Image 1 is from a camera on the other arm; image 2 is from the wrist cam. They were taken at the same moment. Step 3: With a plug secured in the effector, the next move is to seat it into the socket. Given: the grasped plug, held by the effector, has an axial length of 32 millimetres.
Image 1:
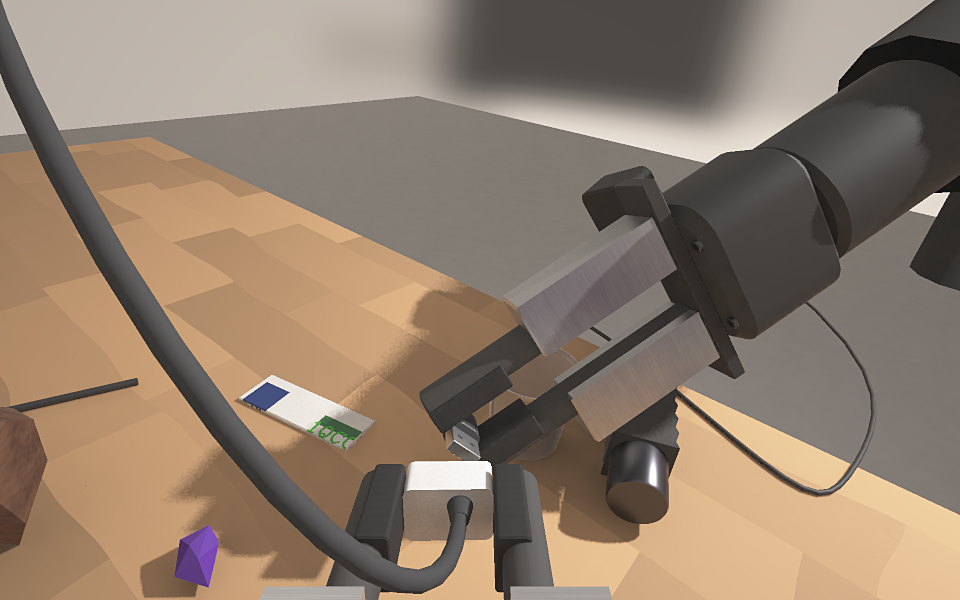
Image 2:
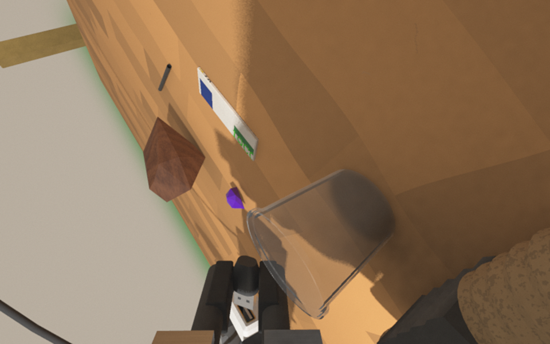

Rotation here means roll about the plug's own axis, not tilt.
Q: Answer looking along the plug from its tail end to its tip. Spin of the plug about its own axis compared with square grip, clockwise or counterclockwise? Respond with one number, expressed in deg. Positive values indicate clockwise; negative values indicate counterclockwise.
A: 21
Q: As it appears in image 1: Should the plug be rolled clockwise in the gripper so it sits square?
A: yes
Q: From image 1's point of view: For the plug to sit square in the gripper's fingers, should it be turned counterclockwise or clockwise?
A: clockwise
